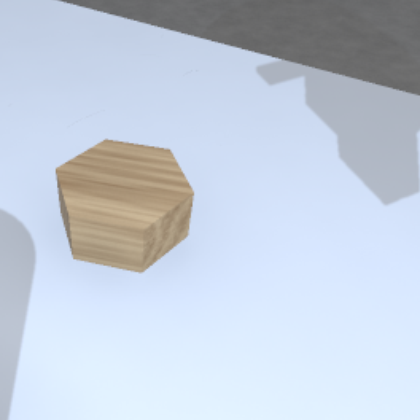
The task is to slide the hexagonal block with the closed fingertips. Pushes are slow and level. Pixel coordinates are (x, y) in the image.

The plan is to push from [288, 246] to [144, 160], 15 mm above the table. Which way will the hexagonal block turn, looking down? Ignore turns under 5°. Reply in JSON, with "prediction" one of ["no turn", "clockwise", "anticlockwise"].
{"prediction": "anticlockwise"}
